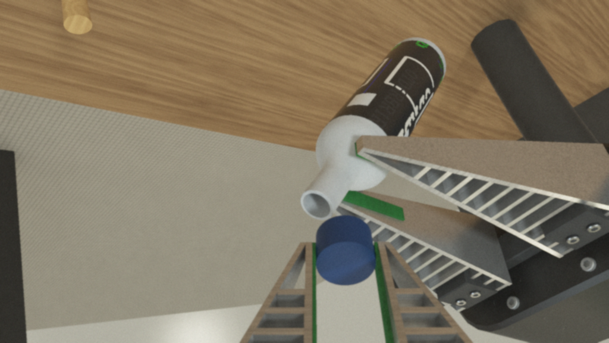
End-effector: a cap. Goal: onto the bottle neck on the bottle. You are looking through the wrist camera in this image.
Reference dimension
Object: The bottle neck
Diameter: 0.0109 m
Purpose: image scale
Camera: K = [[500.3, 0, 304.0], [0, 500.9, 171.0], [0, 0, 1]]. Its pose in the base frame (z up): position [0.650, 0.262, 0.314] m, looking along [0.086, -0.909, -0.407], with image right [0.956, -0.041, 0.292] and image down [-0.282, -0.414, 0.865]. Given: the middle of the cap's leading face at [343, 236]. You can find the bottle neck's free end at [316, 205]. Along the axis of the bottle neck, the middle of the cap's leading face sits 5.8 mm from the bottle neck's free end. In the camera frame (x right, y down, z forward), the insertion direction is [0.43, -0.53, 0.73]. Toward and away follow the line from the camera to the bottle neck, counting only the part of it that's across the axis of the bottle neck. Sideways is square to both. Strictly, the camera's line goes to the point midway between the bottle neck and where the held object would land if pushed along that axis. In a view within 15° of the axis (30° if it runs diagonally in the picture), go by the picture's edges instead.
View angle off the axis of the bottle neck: 45°
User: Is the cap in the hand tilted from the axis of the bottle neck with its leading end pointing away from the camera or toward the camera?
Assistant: Away
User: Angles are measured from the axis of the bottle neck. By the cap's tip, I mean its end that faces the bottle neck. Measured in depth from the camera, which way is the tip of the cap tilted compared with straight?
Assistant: Away from the camera
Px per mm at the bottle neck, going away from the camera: 2.4
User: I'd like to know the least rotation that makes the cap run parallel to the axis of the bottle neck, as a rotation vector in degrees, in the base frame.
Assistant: [-2, -21, 13]
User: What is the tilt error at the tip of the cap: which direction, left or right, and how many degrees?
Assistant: Left, 22°
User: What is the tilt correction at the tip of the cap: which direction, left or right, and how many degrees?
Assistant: Right, 22°
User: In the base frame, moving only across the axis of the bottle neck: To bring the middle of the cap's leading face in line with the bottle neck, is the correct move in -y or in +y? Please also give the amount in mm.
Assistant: +y, 1 mm
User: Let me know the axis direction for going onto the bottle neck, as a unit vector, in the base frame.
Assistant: [0.62, -0.46, -0.63]
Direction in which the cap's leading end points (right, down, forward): [0.01, -0.55, 0.83]
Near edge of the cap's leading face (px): [355, 216]
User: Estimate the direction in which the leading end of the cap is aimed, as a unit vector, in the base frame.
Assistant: [0.24, -0.53, -0.81]
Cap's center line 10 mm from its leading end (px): [345, 261]
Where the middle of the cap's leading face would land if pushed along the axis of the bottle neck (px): [351, 224]
